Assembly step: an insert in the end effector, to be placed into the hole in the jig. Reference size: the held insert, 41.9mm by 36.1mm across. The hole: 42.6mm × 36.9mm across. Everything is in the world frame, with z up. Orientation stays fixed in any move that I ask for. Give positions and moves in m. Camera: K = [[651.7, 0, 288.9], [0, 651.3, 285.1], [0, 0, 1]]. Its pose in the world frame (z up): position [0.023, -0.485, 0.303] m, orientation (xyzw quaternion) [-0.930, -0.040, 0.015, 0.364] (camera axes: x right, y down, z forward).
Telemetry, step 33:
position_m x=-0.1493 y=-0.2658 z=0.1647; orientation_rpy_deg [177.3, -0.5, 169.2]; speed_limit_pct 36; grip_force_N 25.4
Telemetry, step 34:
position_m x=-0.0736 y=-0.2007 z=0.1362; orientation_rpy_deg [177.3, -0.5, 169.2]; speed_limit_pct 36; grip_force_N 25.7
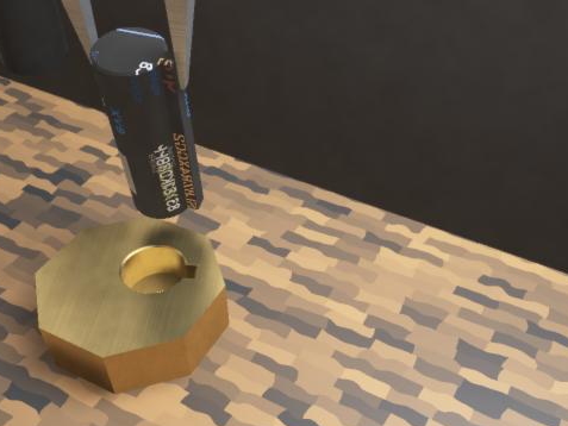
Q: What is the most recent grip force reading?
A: 25.7 N
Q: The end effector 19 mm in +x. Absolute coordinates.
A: x=-0.0546 y=-0.2007 z=0.1362
